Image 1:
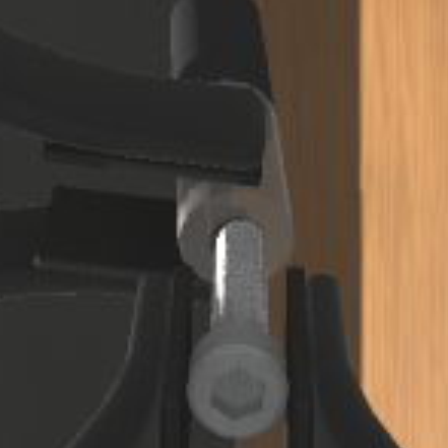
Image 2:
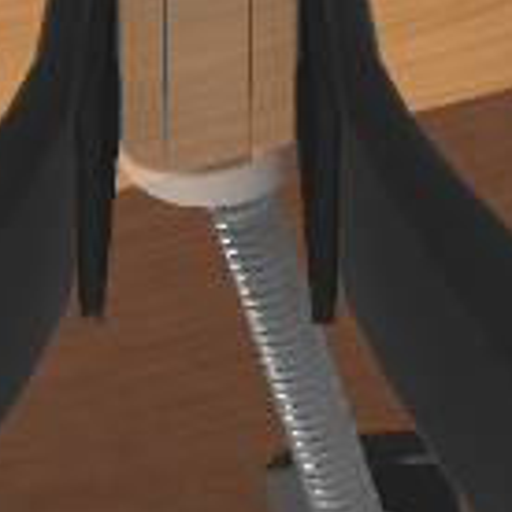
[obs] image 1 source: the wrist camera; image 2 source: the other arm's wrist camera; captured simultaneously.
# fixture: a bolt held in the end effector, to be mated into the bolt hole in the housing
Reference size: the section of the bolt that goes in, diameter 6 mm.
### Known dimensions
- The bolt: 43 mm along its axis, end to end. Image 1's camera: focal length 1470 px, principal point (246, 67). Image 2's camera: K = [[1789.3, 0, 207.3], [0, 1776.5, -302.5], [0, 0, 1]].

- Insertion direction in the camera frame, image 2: [0.00, -0.93, -0.38]
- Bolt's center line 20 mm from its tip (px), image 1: (239, 302)

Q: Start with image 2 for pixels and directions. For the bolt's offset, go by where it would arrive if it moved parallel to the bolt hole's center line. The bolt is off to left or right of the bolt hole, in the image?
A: Right
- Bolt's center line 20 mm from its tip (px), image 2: (306, 390)

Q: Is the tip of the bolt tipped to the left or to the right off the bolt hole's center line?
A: Left

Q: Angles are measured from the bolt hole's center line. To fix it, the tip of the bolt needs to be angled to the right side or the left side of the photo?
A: It needs to be angled to the right side.
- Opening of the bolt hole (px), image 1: (236, 240)
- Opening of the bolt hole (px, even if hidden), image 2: (207, 151)
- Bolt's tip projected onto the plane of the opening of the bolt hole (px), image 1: (238, 222)

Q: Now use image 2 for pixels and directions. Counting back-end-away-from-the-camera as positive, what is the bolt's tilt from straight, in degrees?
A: -6 degrees
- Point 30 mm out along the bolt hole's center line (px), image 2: (207, 432)
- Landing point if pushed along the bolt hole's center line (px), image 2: (240, 152)
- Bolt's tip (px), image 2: (240, 194)
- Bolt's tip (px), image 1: (240, 242)

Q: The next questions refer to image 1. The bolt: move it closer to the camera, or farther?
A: Farther
